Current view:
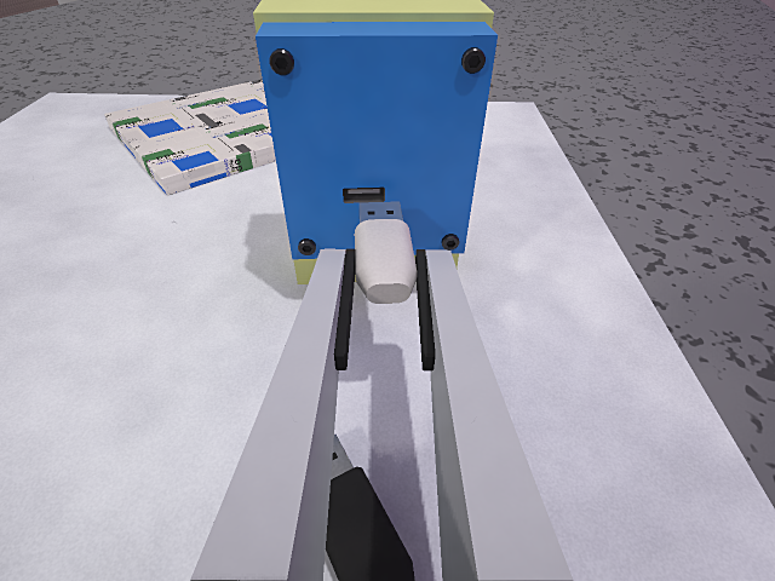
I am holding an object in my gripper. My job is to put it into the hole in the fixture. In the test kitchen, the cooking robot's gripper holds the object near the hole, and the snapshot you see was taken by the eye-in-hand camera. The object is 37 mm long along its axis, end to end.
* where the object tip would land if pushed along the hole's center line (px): [378, 196]
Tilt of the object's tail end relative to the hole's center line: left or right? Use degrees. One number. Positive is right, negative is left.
0
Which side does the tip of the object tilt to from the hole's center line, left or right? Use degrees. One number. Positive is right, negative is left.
0
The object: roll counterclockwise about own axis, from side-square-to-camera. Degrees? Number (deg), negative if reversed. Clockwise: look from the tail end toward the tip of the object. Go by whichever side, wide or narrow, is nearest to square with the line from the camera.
-5
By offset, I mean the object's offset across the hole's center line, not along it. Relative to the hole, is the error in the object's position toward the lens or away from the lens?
Away from the lens
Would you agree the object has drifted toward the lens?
No
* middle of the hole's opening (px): [364, 195]
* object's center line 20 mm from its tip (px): [383, 250]
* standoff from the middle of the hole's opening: 0.7 cm
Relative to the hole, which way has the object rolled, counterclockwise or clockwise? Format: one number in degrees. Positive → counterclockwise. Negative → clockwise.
0
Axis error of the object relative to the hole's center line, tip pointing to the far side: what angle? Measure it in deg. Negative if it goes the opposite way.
0
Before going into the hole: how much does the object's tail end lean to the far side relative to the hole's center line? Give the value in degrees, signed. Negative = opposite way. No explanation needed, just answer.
0
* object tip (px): [379, 208]
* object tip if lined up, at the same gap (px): [364, 207]
